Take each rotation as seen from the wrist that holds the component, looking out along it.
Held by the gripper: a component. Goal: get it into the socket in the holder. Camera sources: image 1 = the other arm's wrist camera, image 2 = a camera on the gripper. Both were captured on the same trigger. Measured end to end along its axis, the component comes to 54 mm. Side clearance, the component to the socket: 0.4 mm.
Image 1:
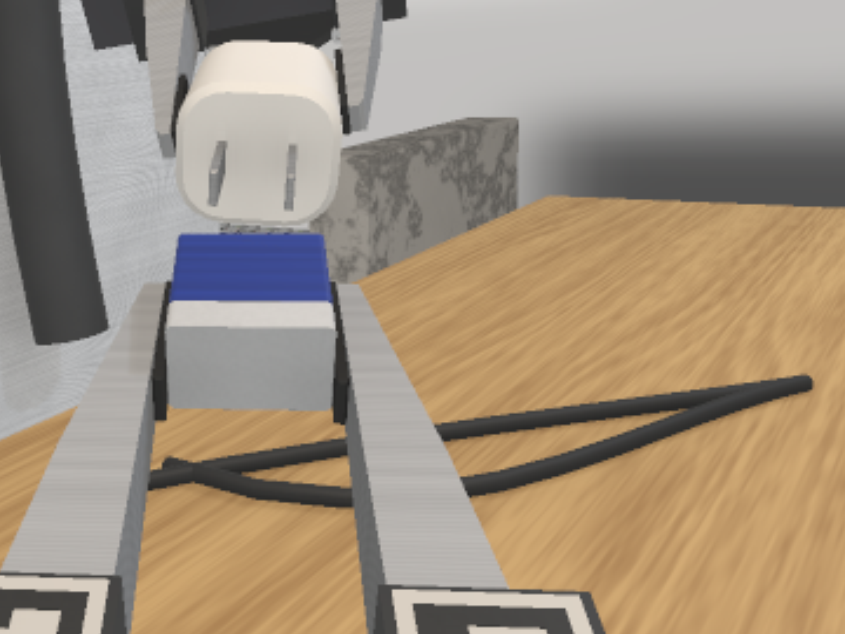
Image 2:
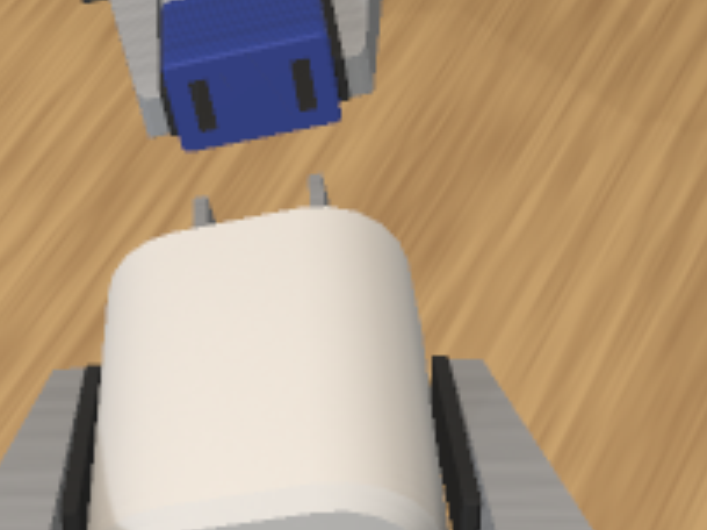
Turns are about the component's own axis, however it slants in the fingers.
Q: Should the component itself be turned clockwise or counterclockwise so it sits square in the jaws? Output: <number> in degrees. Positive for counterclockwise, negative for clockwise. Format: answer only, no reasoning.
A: -12
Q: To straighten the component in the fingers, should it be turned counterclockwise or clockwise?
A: clockwise
